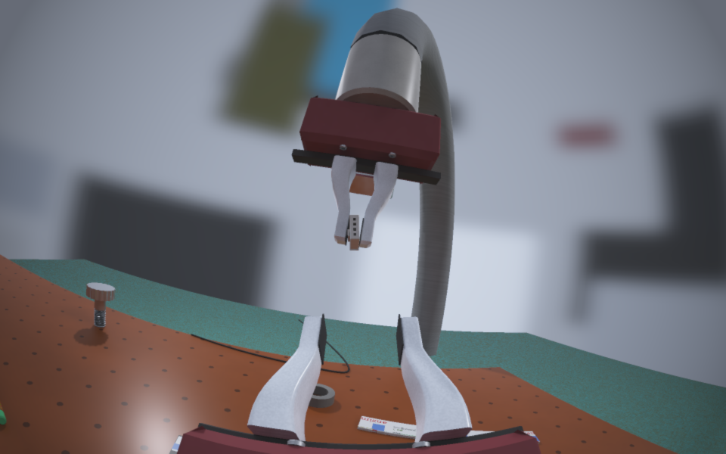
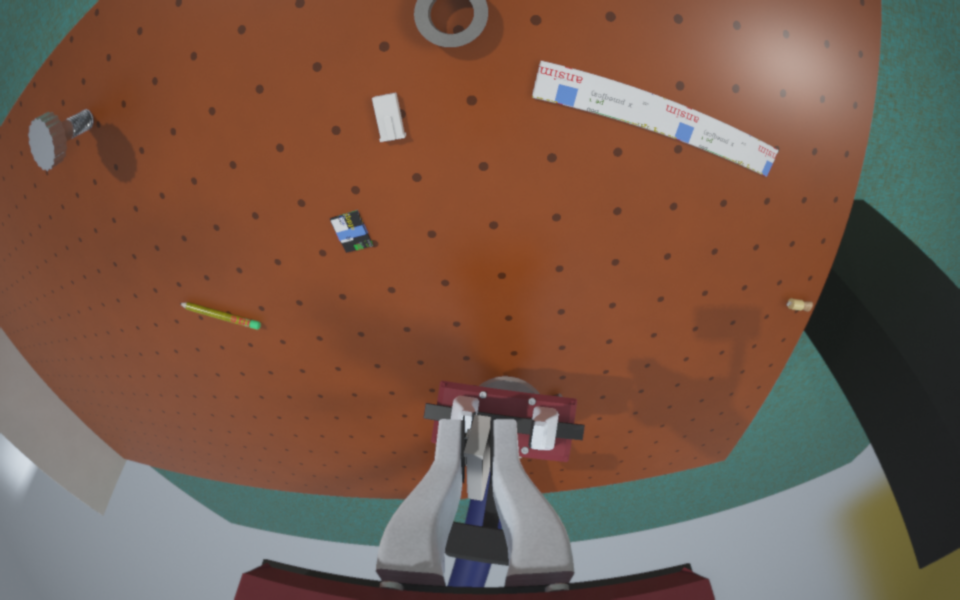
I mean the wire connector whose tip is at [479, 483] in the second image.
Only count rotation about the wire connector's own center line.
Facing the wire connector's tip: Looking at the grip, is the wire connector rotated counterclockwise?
Yes
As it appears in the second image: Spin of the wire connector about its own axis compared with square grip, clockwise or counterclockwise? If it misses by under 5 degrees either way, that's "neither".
Clockwise
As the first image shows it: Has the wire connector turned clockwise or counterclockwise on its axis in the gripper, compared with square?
Counterclockwise
